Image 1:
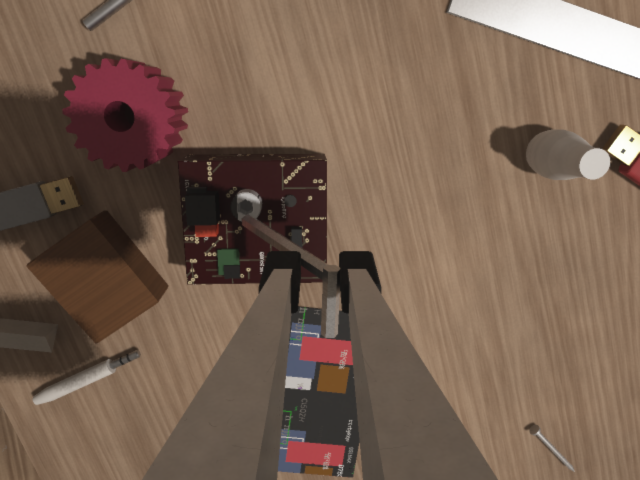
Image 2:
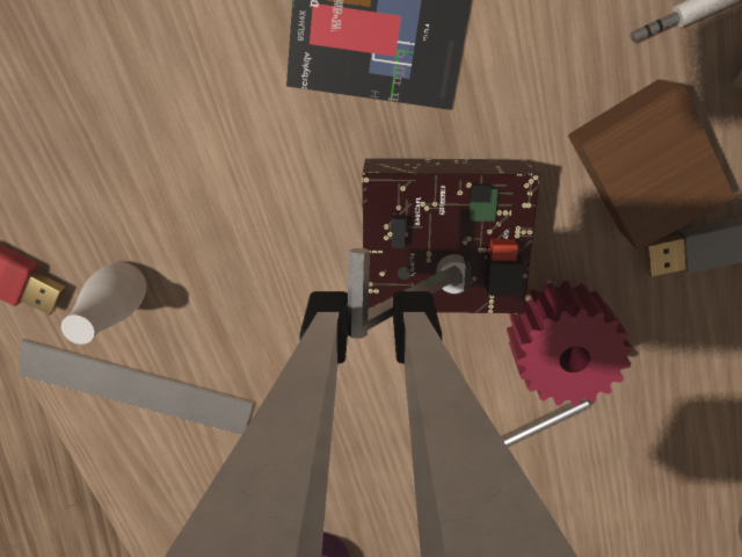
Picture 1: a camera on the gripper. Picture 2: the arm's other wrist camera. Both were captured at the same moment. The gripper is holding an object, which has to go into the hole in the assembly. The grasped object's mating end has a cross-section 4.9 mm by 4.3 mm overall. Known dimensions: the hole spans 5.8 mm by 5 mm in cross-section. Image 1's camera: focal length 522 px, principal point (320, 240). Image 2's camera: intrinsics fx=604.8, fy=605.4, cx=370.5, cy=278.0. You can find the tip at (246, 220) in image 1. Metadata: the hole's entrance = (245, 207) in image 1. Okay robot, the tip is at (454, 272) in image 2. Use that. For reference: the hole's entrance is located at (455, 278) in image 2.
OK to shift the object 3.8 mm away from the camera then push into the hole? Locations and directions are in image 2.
Not yet. Swing the object's tail end 29 deg right and 15 deg away from the camera, pivoting on its tip. Then make that move, and slide it straight in.
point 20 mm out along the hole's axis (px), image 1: (239, 220)
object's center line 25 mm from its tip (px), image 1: (281, 243)
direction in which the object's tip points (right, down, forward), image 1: [-0.55, -0.32, 0.77]
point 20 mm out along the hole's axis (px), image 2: (461, 306)
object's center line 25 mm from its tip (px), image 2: (414, 294)
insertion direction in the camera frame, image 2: [0.04, -0.41, 0.91]
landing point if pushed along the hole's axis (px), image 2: (453, 267)
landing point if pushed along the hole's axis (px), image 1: (247, 217)
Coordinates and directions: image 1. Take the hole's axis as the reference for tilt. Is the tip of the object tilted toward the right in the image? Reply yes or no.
no
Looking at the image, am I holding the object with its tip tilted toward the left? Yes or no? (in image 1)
Yes
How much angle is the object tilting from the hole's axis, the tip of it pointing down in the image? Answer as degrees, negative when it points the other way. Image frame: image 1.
-6
